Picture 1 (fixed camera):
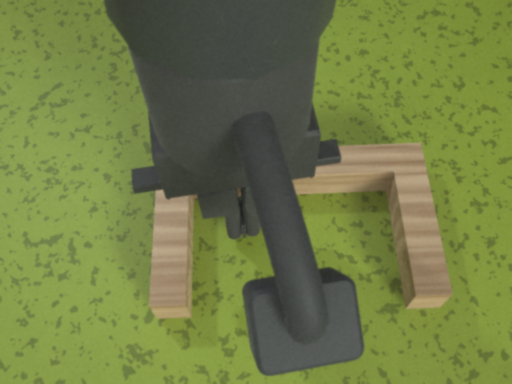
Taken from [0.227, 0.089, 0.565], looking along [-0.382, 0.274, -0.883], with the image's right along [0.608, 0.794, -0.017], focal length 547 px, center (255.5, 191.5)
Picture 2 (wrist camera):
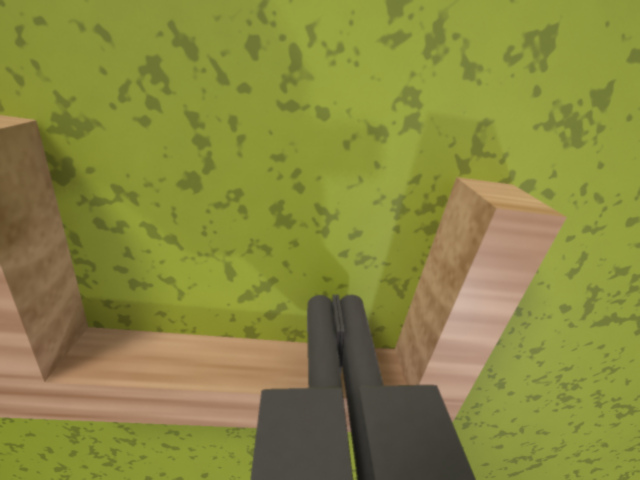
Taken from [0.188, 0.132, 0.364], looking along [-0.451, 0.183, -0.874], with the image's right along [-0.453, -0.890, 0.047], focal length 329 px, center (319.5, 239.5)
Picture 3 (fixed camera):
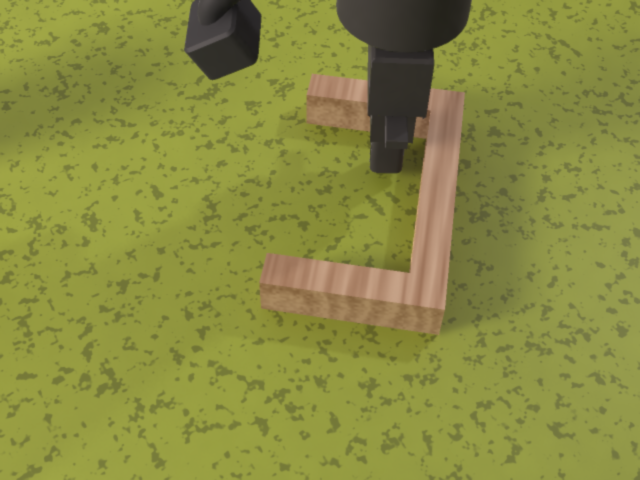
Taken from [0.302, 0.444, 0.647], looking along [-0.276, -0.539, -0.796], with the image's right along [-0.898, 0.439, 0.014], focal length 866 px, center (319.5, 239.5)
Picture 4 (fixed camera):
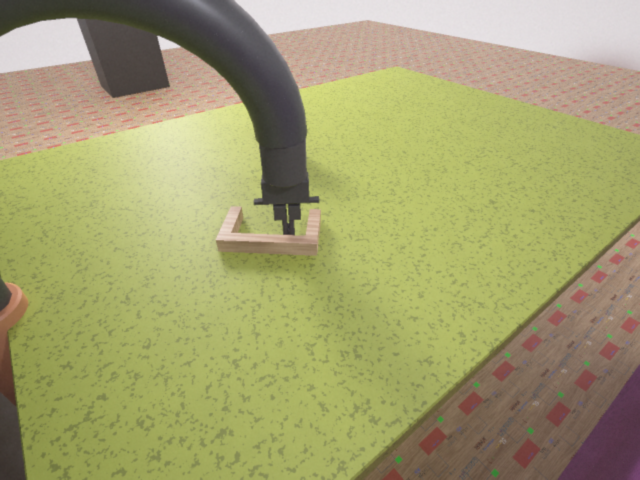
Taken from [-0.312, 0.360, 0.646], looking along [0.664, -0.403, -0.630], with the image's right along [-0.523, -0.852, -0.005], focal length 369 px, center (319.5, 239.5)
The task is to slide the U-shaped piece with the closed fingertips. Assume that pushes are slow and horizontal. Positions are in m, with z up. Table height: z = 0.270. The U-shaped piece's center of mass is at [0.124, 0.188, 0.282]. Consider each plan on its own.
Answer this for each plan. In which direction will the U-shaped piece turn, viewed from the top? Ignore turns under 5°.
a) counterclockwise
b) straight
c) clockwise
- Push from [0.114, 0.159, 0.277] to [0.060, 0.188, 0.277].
c
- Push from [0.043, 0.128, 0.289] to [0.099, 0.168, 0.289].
b
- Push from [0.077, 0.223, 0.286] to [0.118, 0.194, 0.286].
b
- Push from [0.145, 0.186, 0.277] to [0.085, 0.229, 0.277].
a
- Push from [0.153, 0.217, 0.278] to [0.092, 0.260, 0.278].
a
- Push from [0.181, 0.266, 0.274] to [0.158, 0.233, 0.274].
b
